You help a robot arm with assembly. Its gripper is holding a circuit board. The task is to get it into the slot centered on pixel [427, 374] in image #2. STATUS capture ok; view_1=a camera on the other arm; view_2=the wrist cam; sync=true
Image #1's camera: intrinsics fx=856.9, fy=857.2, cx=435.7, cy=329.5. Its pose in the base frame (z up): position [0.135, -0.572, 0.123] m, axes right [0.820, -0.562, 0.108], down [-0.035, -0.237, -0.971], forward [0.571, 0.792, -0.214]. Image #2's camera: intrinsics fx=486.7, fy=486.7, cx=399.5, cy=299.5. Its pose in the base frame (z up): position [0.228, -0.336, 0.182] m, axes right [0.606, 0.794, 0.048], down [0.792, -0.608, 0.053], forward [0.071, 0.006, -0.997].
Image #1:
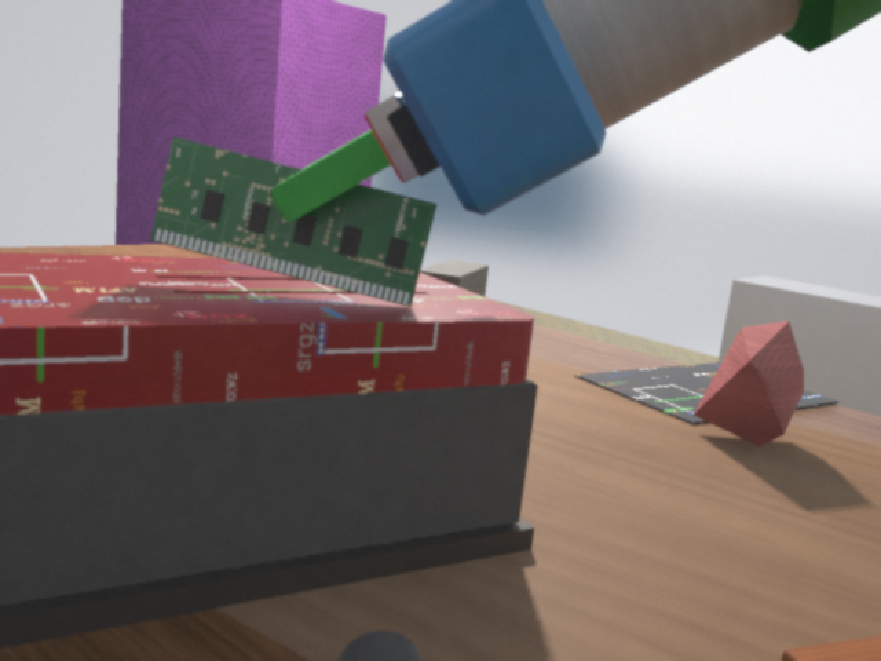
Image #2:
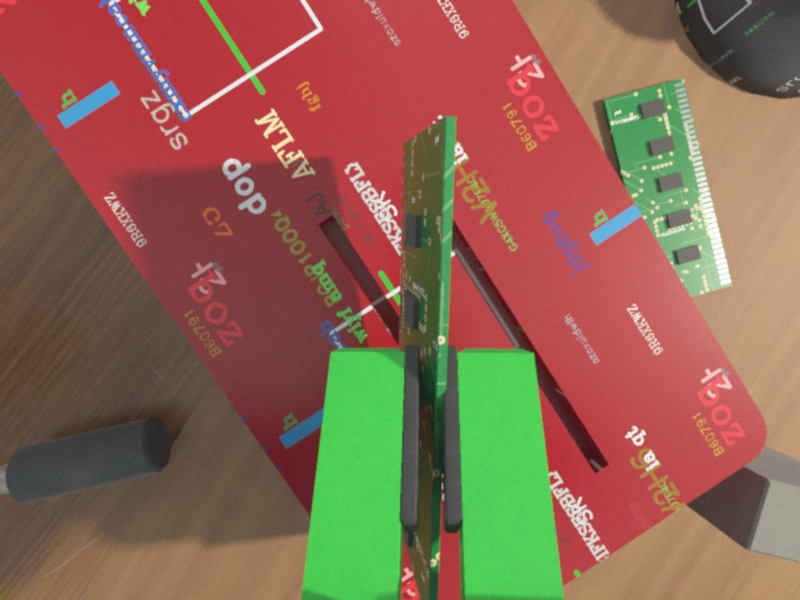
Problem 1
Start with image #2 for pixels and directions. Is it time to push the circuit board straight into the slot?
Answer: No. Tilt the circuit board's tail end 8 degrees to the left and 8 degrees toward the top of the picture, pivoting on its leading end. Turn it 33 degrees anticlockwise, as seen from its tail end. Move the circuit board 5.8 mm to the right and 8.3 mm toward the bottom of the picture. Then push it straight in.
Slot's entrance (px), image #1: (311, 292)
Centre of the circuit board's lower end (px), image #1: (280, 273)
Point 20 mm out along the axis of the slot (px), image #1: (316, 226)
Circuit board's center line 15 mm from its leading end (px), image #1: (292, 224)
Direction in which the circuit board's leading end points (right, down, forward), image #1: [-0.25, 0.97, 0.08]
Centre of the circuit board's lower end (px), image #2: (402, 341)
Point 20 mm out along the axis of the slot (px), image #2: (438, 396)
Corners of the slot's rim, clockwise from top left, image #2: (317, 224), (332, 214), (530, 516), (516, 526)
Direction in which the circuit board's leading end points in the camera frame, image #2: [-0.18, -0.19, 0.97]
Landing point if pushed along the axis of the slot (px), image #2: (401, 337)
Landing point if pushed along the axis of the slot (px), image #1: (279, 292)

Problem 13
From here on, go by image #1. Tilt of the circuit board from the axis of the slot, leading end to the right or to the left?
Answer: Left

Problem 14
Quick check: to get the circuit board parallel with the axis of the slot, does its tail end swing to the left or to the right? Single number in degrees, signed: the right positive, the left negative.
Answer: -9
